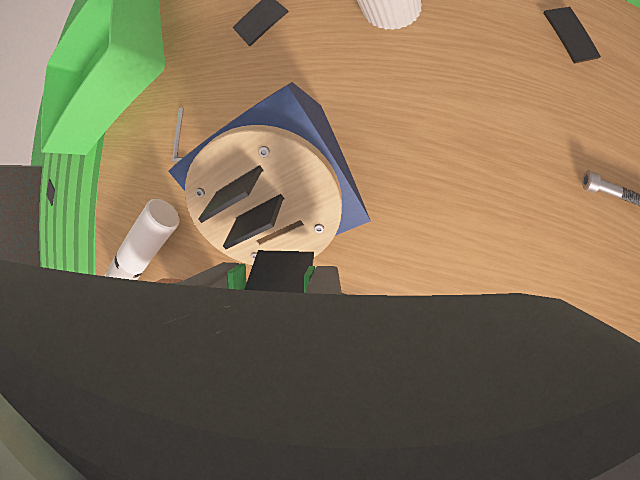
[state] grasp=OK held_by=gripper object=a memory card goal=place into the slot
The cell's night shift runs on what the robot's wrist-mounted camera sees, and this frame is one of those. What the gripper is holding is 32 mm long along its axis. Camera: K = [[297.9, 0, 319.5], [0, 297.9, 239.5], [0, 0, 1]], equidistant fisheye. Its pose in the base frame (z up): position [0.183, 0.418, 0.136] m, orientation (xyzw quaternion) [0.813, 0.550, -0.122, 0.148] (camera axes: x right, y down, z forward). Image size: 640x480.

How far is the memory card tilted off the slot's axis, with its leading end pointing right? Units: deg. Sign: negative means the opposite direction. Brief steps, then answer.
Leading end at (285, 252)
20 mm back along its center line: (277, 287)
If it were straight, that would be at (277, 287)
The difference has a component of 0.0 px left
At about 2.68 px/mm, that's 0.0 / 2.68 = 0.0 mm
Its tail end leans asin(0.0 / 20) = 0° that way
Answer: 0

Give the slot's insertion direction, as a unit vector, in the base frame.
[-0.58, 0.00, -0.81]

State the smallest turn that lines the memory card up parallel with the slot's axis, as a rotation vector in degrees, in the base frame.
[0, 0, 0]

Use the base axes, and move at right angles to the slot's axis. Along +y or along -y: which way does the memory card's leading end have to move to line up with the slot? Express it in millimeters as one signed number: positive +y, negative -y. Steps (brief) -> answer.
Move right ≈ -5.2 mm, along [0.60, 0.68, -0.43]
Move farther from the camera ≈ -1.9 mm, along [0.55, -0.73, -0.40]
y: -5.2 × 0.68 + -1.9 × -0.73 = -2.1 mm
Answer: -2.1

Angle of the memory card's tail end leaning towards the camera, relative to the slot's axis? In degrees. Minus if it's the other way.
0

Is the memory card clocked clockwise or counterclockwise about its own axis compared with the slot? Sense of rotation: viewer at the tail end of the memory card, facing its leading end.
Clockwise

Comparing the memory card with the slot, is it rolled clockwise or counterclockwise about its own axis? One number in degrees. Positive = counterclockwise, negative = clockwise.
-28

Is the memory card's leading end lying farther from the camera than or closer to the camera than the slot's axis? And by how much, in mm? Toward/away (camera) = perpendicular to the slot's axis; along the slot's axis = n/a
1.9 mm farther

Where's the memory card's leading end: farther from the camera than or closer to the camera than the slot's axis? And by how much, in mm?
1.9 mm farther

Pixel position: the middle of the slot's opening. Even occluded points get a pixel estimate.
(278, 233)

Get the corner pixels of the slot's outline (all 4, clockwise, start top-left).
(255, 240), (300, 220), (303, 224), (259, 244)

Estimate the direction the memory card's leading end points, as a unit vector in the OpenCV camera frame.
[0.08, -0.63, 0.77]

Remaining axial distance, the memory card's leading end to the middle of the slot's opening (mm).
8.6 mm

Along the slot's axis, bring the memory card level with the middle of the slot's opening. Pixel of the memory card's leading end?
(289, 239)

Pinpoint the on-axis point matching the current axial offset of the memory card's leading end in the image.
(274, 245)

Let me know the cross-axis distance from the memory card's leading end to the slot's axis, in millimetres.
5.5
